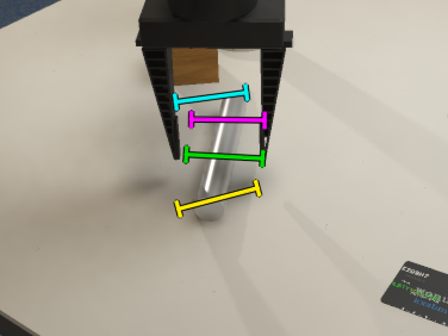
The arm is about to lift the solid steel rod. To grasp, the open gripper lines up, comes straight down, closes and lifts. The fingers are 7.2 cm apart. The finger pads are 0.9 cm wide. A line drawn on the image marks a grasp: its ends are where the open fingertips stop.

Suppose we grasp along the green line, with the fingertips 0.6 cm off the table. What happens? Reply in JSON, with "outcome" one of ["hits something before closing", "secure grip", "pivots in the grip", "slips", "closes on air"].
{"outcome": "secure grip"}
